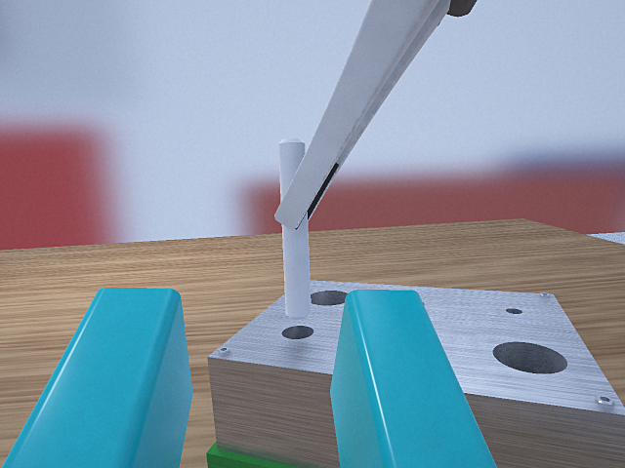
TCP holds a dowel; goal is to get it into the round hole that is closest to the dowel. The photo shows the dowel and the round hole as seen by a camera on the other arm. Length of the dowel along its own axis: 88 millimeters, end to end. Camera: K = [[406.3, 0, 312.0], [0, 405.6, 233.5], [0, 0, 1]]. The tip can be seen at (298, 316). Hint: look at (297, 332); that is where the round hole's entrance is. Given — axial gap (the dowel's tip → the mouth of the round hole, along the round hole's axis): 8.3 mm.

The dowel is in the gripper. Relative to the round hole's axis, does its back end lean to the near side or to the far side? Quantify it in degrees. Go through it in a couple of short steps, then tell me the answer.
If it were straight, the dowel would be seen about 68° from end-on
It's seen about 72° from end-on
Its back end leans 72 - 68 = 4° to the far side, so its tip points to the near side
So: far side, 4°
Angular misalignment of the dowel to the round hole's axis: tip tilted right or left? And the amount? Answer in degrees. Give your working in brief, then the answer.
Tip at (298, 316)
50 mm back along its center line: (294, 218)
If it were straight, that would be at (292, 219)
The difference has a component of 2.0 px right
At about 2.05 px/mm, that's 2.0 / 2.05 = 1.0 mm
Its back end leans asin(1.0 / 50) = 1° that way, so its tip points left
So: left, 1°
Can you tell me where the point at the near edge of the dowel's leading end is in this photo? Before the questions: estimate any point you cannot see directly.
(298, 319)
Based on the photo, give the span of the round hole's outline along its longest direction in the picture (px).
32 px
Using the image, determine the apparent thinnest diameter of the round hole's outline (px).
13 px
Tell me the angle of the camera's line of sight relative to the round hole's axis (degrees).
66°
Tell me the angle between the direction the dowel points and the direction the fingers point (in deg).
33°
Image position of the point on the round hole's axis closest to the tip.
(296, 316)
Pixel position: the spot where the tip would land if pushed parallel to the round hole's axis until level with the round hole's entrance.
(299, 332)
